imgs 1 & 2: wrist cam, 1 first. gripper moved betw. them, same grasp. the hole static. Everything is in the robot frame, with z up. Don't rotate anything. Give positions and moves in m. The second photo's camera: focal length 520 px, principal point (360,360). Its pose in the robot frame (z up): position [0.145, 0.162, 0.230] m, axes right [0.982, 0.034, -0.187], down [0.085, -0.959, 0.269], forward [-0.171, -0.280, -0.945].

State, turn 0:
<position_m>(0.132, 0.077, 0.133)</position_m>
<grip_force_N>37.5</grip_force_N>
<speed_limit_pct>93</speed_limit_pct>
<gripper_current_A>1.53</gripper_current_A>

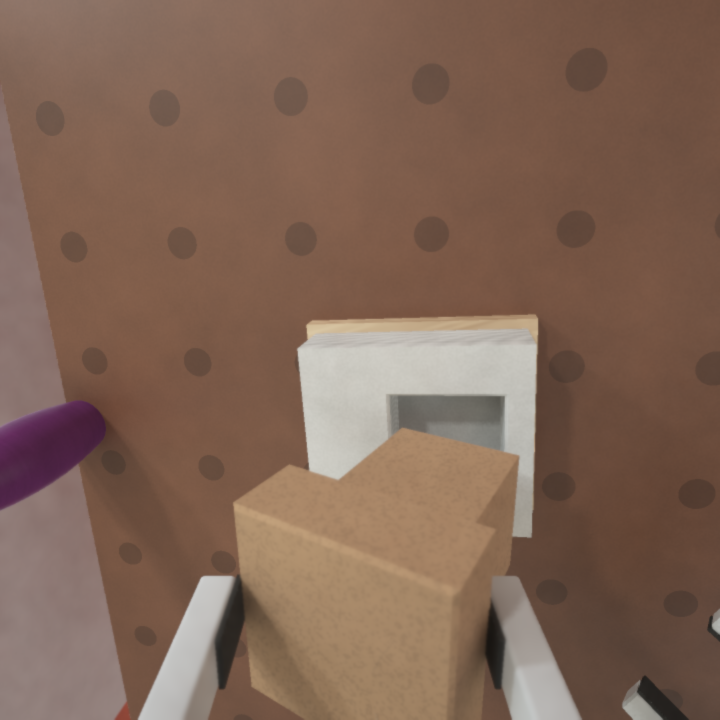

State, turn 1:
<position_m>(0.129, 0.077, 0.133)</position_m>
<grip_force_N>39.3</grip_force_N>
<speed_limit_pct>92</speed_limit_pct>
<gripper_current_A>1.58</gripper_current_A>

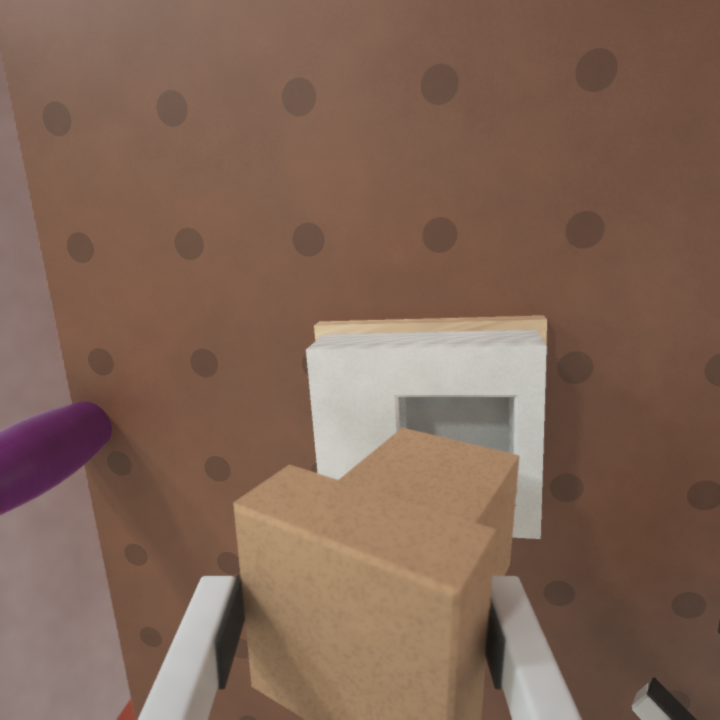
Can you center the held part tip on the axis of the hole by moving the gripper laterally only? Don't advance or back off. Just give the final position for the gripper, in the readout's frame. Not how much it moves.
(0.128, 0.083, 0.133)

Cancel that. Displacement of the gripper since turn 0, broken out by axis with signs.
(-0.003, 0.000, 0.000)
